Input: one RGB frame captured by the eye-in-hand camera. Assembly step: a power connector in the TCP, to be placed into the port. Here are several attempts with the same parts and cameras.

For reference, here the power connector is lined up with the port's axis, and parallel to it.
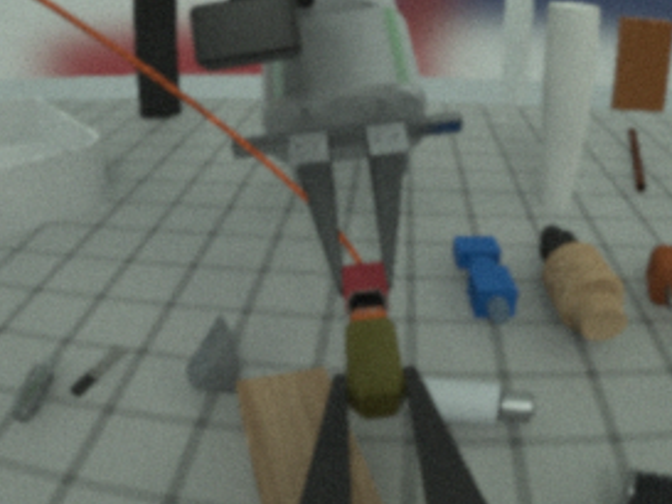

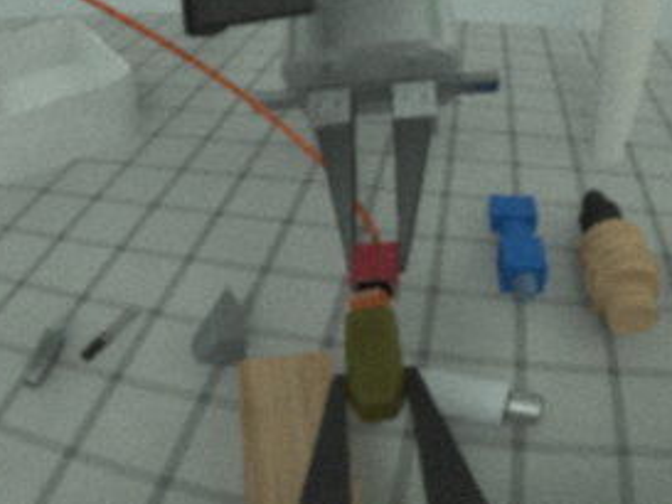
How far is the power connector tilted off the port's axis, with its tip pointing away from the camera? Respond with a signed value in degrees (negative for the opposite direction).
-1
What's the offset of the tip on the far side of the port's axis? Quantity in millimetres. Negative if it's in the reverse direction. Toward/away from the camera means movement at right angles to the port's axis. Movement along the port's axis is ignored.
1.5
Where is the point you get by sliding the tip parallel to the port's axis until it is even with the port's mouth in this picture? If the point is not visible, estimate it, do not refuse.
[369, 293]
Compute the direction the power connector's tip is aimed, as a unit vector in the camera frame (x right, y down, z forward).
[0.01, -0.44, 0.90]

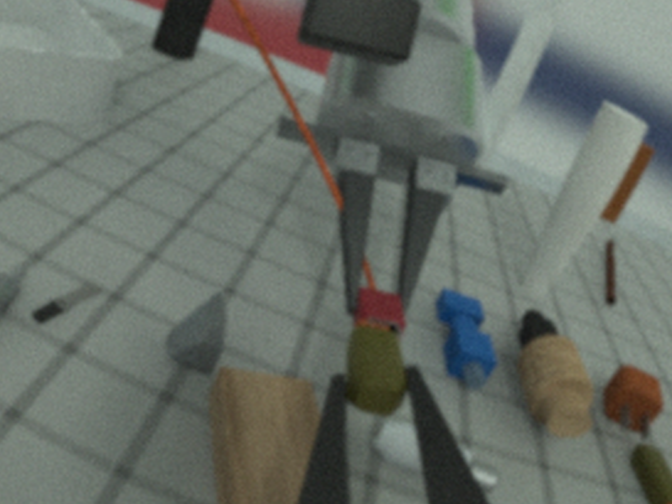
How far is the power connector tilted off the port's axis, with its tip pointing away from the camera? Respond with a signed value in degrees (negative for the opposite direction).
8
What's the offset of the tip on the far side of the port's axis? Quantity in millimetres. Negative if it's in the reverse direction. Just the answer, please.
-1.4
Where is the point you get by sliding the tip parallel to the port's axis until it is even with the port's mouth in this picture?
[371, 329]
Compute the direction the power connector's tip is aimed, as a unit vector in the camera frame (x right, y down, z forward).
[0.05, -0.11, 0.99]

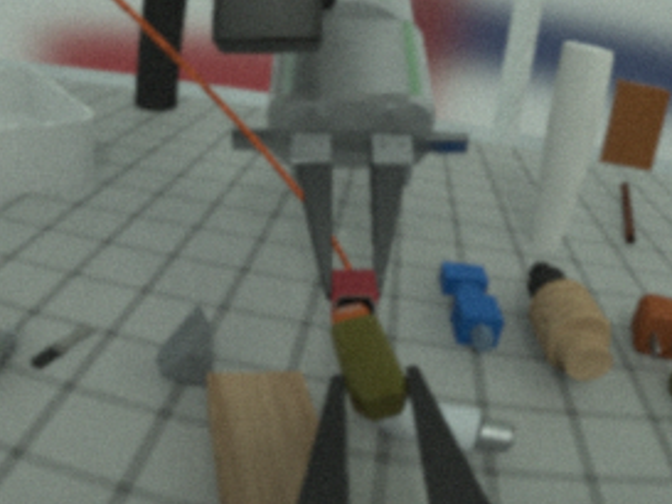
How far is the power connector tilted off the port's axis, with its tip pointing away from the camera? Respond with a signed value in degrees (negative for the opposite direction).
-5
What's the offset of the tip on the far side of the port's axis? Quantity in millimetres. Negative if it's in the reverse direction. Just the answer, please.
0.9
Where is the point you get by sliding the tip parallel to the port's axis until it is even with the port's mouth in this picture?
[349, 310]
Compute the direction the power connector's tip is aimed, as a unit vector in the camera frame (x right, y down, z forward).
[-0.15, -0.28, 0.95]

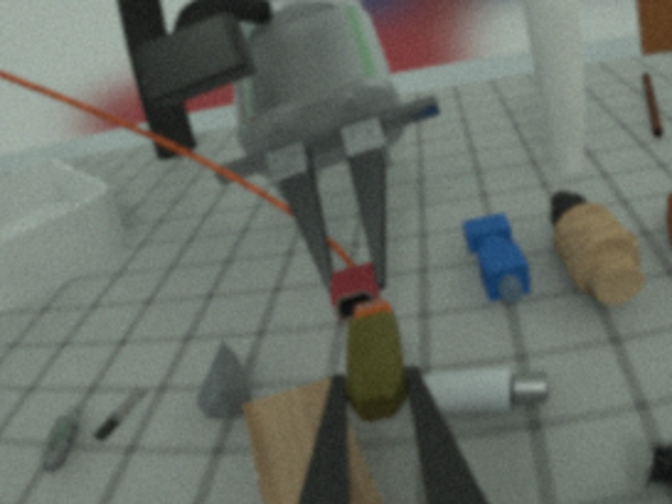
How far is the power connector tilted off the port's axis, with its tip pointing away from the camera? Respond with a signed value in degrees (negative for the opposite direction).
-4
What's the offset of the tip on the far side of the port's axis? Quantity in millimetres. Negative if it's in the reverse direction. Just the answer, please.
-1.4
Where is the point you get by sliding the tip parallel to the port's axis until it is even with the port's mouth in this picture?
[372, 301]
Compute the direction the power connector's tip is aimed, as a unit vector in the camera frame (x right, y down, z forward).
[0.05, -0.32, 0.95]
